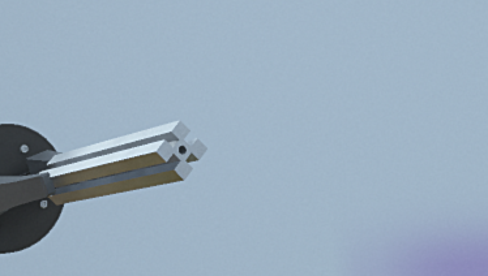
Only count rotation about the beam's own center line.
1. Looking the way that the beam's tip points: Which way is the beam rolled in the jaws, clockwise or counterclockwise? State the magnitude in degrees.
Clockwise, 26.4°

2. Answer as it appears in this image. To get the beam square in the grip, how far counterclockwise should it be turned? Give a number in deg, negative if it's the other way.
-26.4
